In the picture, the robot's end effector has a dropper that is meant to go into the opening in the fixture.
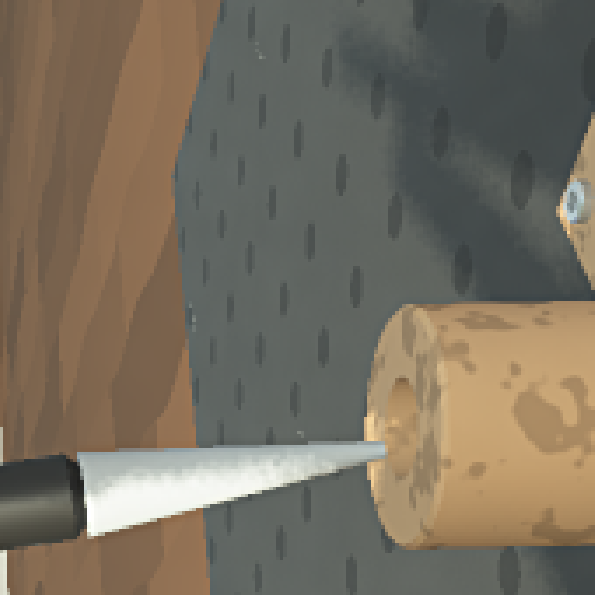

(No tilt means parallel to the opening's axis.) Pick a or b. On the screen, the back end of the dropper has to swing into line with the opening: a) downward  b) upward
b

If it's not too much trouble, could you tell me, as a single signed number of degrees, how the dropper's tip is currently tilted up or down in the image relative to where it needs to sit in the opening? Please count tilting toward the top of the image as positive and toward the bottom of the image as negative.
+7°

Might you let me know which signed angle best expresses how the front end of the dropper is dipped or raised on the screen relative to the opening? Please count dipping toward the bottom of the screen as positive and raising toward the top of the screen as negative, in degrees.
-7°

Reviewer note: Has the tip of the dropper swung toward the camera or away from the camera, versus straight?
The tip has swung 4° toward the camera.

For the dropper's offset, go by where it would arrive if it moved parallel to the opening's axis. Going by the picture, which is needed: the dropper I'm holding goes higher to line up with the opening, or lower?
higher

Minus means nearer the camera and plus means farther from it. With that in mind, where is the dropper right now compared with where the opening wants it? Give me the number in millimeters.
-3.0 mm
